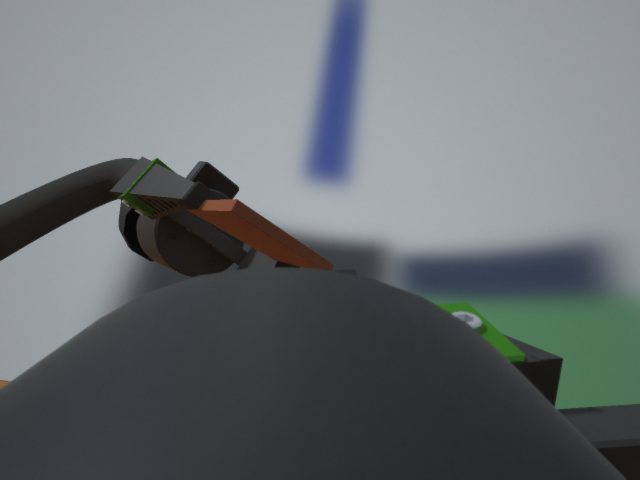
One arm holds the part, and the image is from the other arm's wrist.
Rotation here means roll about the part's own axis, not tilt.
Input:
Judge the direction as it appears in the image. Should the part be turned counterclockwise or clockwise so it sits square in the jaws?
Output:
Clockwise
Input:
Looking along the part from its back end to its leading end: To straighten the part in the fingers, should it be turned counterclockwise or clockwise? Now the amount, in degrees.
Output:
Counterclockwise, 7°
